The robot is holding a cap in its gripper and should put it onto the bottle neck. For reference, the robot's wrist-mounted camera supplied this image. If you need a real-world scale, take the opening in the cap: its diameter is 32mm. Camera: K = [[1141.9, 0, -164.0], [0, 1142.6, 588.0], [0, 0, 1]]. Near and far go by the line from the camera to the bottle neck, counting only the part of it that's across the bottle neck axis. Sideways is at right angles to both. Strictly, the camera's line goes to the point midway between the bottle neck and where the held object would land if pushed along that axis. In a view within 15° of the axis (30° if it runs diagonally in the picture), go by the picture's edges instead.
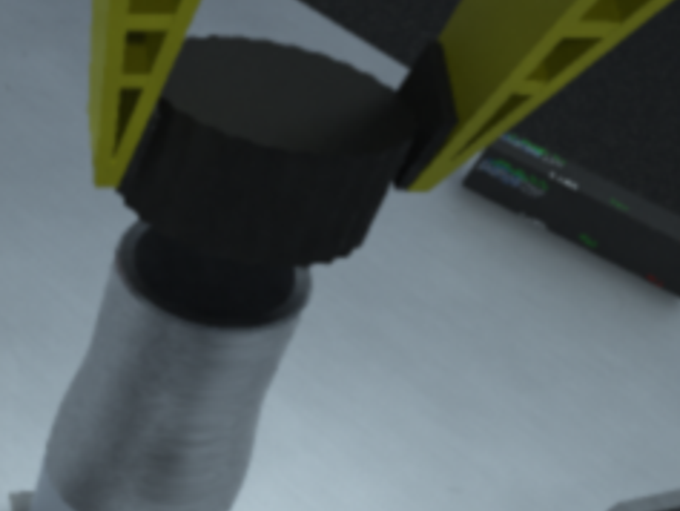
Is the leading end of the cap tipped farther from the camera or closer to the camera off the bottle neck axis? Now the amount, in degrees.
Closer, 9°
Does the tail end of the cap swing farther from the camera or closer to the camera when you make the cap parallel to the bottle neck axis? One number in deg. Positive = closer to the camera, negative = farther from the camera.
9
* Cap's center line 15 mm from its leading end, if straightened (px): (272, 103)
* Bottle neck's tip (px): (214, 264)
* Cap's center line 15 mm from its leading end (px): (277, 96)
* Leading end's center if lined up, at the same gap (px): (237, 199)
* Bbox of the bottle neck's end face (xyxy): [119, 205, 309, 328]
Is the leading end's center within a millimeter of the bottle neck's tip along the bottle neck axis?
No
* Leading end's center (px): (237, 199)
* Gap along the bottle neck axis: 11.7 mm
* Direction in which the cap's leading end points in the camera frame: [-0.10, 0.68, 0.73]
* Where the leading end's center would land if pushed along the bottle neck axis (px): (214, 264)
